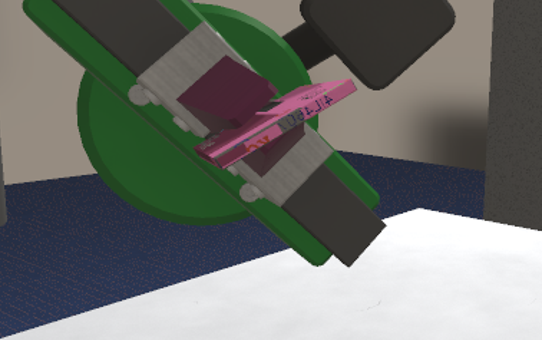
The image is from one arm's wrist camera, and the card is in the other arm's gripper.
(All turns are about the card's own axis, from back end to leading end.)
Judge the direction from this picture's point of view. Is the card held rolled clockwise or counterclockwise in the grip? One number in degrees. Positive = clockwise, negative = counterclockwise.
14
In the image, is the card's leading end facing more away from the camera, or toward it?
Toward
